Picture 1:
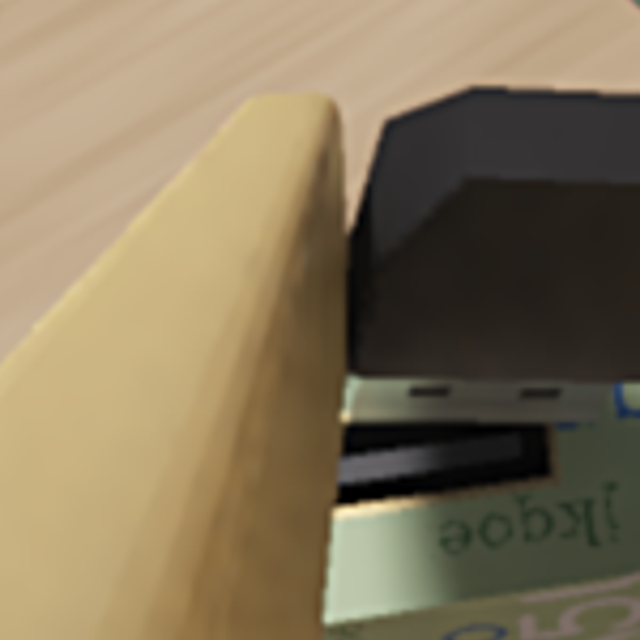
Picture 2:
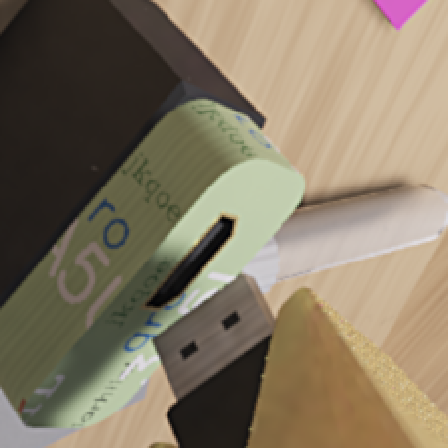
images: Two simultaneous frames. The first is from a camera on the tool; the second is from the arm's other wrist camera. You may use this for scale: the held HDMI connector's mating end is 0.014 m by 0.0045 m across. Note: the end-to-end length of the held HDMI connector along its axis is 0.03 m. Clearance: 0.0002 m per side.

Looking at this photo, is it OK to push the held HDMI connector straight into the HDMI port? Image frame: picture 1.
No. Tilt the held HDMI connector's back end 11 degrees to the left and 3 degrees further from the camera, pivoting on its tip. Twist it 5 degrees anticlockwise, as seen from its back end. Move the held HDMI connector 3 mm to the left and 2 mm nearer to the camera. Then guide it straight in.
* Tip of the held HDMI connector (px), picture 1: (471, 383)
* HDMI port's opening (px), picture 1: (421, 453)
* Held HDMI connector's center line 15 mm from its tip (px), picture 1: (520, 268)
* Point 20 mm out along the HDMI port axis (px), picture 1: (403, 292)
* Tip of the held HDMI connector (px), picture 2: (205, 308)
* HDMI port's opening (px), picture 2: (194, 263)
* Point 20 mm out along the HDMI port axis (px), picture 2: (294, 386)
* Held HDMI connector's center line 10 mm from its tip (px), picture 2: (239, 380)
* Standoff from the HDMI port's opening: 4 mm
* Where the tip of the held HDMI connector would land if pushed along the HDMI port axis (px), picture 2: (186, 284)
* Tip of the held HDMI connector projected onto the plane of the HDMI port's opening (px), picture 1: (473, 414)
